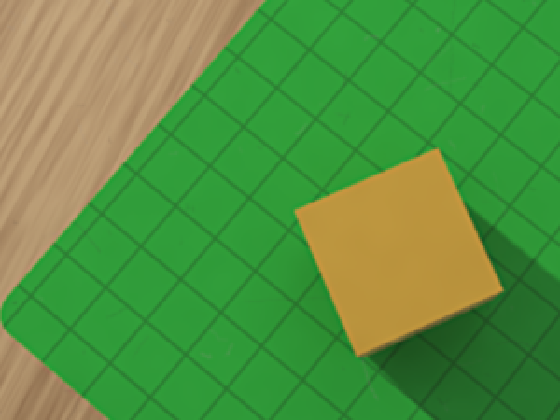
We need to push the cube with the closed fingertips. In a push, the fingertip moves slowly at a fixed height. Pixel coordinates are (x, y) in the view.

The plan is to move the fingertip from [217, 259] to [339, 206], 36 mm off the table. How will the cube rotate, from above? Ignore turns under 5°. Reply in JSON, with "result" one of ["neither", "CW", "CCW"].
{"result": "CW"}
